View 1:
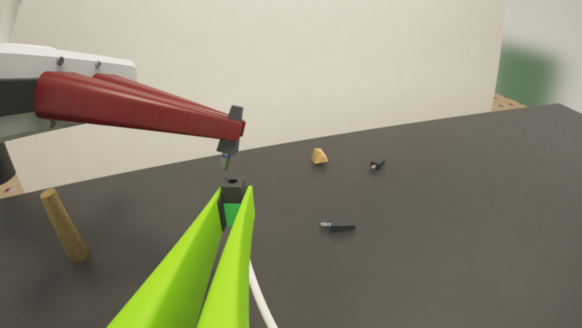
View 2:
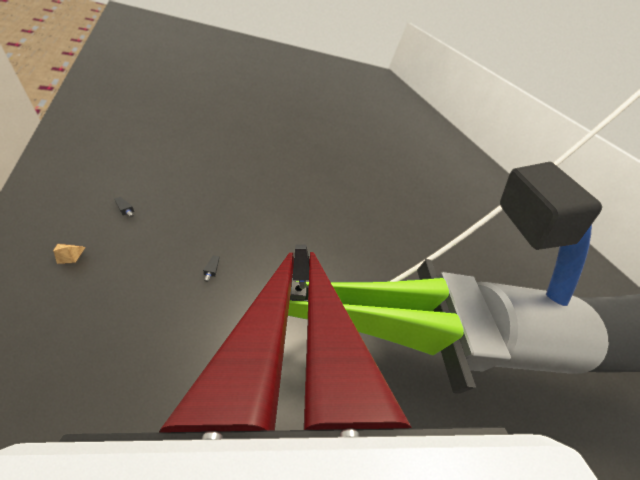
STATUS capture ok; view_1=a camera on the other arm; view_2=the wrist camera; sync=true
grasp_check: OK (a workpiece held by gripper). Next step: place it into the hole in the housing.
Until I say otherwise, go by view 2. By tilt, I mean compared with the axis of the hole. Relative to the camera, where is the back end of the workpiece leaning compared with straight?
Away from the camera

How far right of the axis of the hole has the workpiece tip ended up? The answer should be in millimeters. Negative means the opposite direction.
2.2

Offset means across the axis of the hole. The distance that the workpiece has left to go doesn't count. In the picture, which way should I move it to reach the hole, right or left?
left

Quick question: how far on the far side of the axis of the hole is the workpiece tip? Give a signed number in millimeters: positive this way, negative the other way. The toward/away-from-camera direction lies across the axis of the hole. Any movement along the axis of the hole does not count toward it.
-2.8

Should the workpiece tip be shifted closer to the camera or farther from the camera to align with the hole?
farther

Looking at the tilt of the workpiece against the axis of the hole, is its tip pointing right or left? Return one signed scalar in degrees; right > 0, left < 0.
13

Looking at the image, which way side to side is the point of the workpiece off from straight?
Right
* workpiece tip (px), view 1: (223, 168)
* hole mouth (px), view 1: (232, 181)
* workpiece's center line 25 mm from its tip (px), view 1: (235, 116)
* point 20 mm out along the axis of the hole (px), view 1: (228, 142)
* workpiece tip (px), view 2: (302, 286)
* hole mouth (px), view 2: (298, 288)
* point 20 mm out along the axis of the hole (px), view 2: (303, 270)
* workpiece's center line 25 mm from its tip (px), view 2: (301, 253)
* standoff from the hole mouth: 7.7 mm
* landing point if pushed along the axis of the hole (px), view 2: (301, 292)
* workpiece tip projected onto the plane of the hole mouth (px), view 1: (225, 182)
